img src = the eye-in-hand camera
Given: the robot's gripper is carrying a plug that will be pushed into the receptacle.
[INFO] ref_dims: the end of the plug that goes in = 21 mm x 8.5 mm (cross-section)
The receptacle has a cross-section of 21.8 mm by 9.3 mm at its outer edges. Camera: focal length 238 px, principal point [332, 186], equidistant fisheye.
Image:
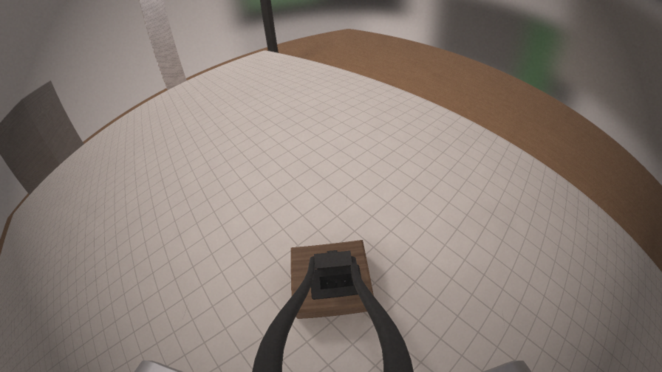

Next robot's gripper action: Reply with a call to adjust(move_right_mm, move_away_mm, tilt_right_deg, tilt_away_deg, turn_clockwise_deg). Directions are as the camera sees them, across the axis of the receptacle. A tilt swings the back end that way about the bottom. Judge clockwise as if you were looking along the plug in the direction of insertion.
adjust(0.7, -12.6, -1, 18, -1)
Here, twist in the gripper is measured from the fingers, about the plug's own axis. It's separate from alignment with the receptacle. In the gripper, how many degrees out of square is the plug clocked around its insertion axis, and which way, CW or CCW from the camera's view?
6° CCW
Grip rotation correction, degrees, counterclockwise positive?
-6°
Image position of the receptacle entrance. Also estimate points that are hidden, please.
[336, 281]
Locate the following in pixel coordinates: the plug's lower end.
[332, 263]
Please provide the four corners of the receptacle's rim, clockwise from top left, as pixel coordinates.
[319, 276], [351, 273], [353, 285], [320, 289]
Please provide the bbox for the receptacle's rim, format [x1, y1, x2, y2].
[319, 273, 353, 289]
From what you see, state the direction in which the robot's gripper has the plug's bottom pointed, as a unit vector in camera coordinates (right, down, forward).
[0.00, 0.43, 0.90]
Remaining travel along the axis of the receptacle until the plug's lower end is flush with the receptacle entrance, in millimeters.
2.9 mm
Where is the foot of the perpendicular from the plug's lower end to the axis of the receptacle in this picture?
[335, 280]
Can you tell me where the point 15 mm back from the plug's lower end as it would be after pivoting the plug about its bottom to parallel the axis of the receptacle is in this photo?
[331, 253]
